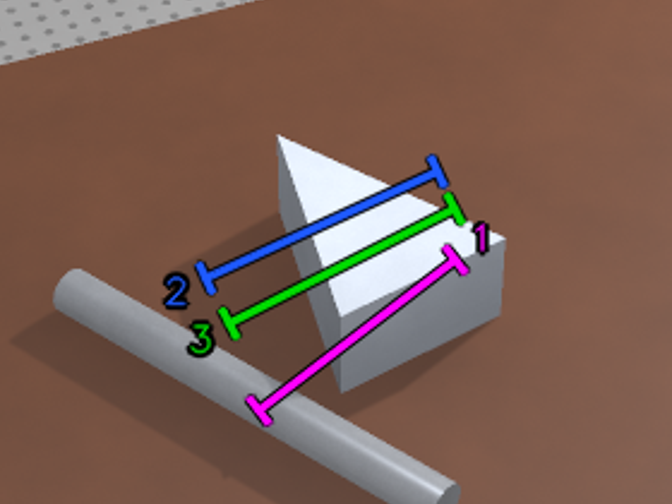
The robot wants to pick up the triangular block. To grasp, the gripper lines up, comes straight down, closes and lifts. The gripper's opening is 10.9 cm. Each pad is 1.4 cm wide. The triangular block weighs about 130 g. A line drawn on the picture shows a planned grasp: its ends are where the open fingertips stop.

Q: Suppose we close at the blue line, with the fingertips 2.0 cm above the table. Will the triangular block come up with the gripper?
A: Yes.
